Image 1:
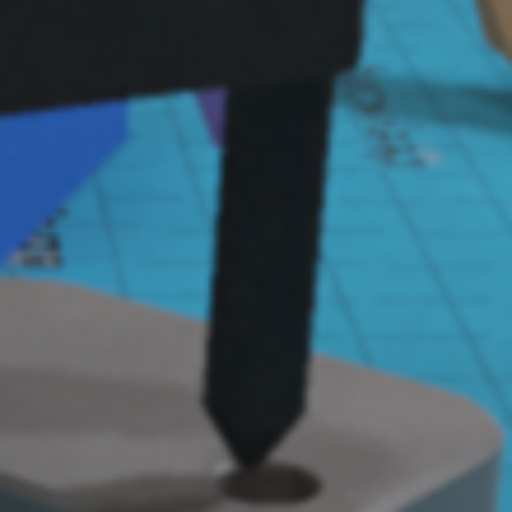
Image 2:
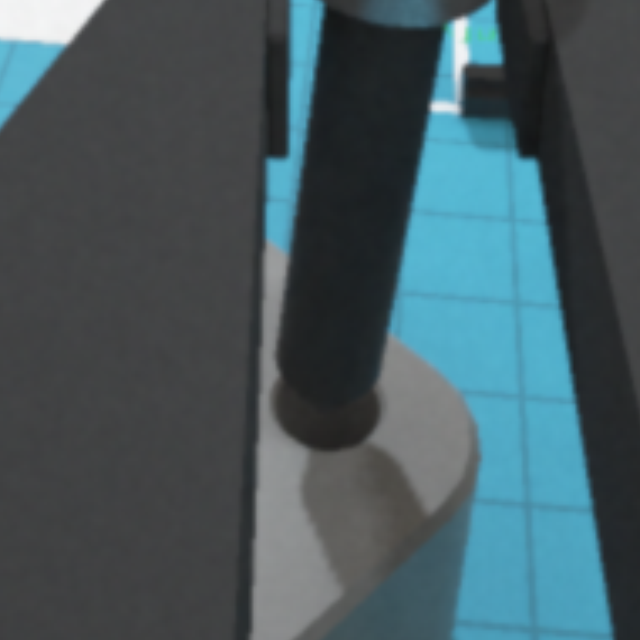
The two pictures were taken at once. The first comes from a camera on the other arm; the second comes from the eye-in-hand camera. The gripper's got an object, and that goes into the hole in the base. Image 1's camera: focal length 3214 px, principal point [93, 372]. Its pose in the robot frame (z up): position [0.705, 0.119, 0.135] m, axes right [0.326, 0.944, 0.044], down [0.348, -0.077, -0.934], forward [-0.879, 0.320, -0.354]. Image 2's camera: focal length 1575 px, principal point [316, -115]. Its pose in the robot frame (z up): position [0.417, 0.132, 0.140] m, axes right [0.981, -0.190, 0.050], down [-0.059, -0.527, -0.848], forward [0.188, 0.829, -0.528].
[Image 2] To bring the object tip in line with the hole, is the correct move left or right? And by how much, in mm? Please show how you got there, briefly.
Leading end at [321, 403], hole at [328, 403]
Gap along the axis ≈ 1.7 mm
Pushed straight in, it lands at [320, 415]
Its miss has a component of 6.5 px left
Scale that way ≈ 10.42 px/mm
Offset = 6.5 / 10.42 = 0.6 mm
So: right, 0.6 mm

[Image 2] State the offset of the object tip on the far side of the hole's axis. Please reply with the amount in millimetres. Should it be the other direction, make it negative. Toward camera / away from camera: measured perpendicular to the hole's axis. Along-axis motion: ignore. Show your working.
Image 2: leading end at [321, 403], hole at [328, 403]
Image 1: leading end at [248, 463], hole at [264, 482]
Let g be the gap along the axis, d the offset away from image 2's camera, and s the offset to the right in image 2
s ≈ -0.6 mm
In image 2 it looks -0.1 mm out along the axis: 0.64 g + 0.77 d = -0.1
In image 1 it looks 1.7 mm out along the axis: 0.92 g + 0.06 d - 0.38 s = 1.7
Solving: g = 1.7 mm, d = -1.5 mm
So: -1.5

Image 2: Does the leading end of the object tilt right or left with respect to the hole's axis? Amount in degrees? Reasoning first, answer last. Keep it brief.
Leading end at [321, 403]
30 mm back along its center line: [360, 165]
If it were straight, that would be at [339, 165]
The difference has a component of 20.5 px right
At about 11.77 px/mm, that's 20.5 / 11.77 = 1.7 mm
Its rear end leans asin(1.7 / 30) = 3° that way, so its leading end points left
So: left, 3°
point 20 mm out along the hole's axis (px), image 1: [277, 285]
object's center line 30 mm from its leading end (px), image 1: [273, 169]
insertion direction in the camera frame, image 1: [-0.04, 0.93, 0.35]
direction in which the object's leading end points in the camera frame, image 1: [-0.06, 0.91, 0.41]
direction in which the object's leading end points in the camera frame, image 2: [-0.11, 0.85, 0.52]
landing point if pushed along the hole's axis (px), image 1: [247, 479]

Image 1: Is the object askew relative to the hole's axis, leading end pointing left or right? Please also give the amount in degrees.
left, 1°
